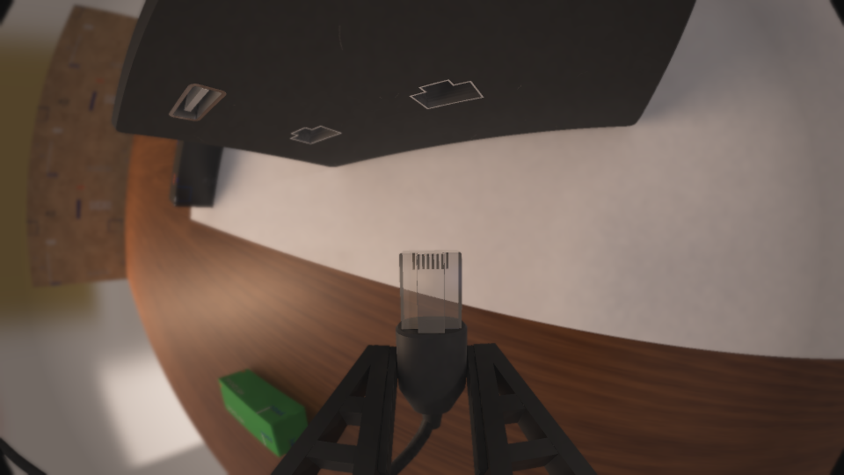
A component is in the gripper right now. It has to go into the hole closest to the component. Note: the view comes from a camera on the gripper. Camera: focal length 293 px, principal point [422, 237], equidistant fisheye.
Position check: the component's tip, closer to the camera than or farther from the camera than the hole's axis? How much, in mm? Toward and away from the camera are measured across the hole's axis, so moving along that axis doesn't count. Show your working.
Leading end at [430, 251], hole at [447, 95]
Gap along the axis ≈ 30.3 mm
Pushed straight in, it lands at [425, 104]
Its miss has a component of 8.2 px farther from the camera
Scale that way ≈ 2.09 px/mm
Offset = 8.2 / 2.09 = 3.9 mm
Answer: farther, 3.9 mm

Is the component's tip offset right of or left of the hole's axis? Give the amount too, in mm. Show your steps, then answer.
Leading end at [430, 251], hole at [447, 95]
Gap along the axis ≈ 30.3 mm
Pushed straight in, it lands at [425, 104]
Its miss has a component of 22.5 px left
Scale that way ≈ 4.96 px/mm
Offset = 22.5 / 4.96 = 4.5 mm
Answer: left, 4.5 mm

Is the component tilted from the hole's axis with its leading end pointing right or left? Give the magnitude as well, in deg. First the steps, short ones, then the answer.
Leading end at [430, 251]
30 mm back along its center line: [432, 387]
If it were straight, that would be at [434, 388]
The difference has a component of 2.0 px left
At about 4.6 px/mm, that's 2.0 / 4.6 = 0.4 mm
Its back end leans asin(0.4 / 30) = 1° that way, so its leading end points right
Answer: right, 1°

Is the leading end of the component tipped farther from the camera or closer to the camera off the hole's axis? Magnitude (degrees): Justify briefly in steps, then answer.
Leading end at [430, 251]
30 mm back along its center line: [432, 387]
If it were straight, that would be at [434, 388]
The difference has a component of 1.5 px farther from the camera
At about 2.23 px/mm, that's 1.5 / 2.23 = 0.7 mm
Its back end leans asin(0.7 / 30) = 1° that way, so its leading end points closer to the camera
Answer: closer, 1°

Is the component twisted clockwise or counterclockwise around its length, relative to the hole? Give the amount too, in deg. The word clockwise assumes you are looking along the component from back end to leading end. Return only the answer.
clockwise, 27°
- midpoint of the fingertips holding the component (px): [431, 352]
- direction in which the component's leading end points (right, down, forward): [-0.02, -1.00, -0.04]
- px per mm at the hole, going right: 5.1
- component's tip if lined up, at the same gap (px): [454, 251]
